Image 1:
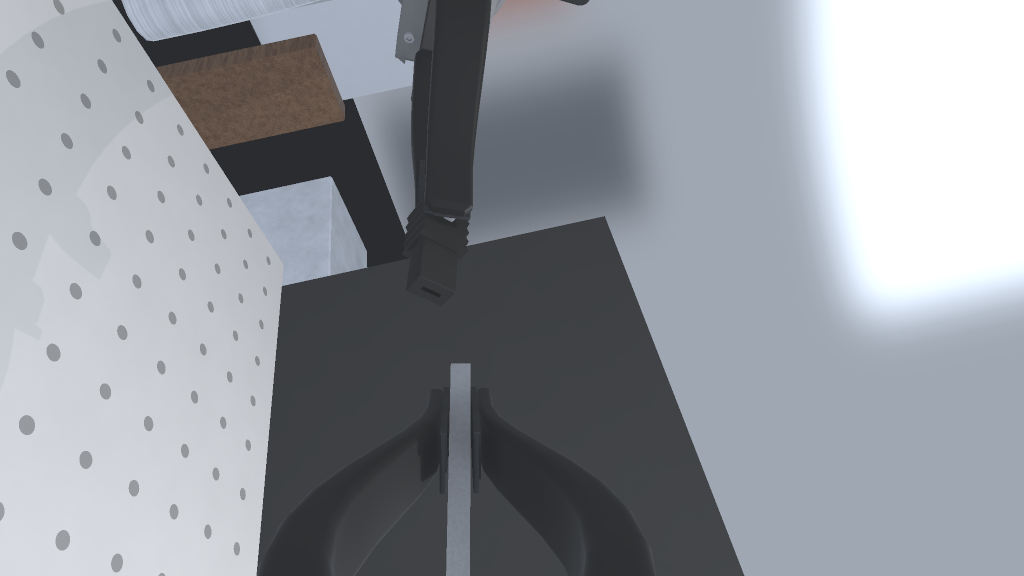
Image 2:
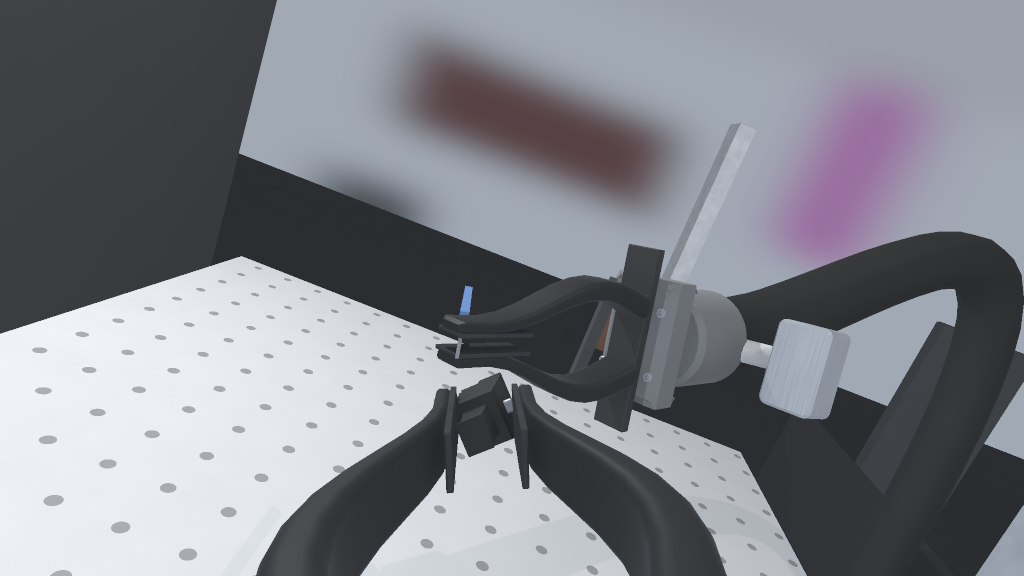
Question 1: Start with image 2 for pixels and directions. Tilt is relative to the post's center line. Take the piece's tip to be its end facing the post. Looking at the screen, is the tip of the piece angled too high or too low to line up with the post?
Too low

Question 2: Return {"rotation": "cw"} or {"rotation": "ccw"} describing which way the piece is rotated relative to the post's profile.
{"rotation": "ccw"}

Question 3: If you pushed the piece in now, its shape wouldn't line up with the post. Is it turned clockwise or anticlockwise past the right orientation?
It's turned anticlockwise past it.

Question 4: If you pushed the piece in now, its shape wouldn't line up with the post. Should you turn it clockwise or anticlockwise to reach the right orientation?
Turn it clockwise.

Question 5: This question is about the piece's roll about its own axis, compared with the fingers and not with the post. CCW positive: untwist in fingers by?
-21°

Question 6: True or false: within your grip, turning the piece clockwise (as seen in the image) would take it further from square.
False

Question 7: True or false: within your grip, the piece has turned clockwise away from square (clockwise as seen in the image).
False

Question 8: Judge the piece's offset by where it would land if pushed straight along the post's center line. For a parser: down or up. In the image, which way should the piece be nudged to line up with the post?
up

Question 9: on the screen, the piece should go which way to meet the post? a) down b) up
b

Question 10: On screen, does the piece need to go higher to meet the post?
Yes

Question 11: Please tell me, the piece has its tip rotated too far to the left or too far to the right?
Too far to the right.

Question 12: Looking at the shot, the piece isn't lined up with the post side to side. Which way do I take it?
Left
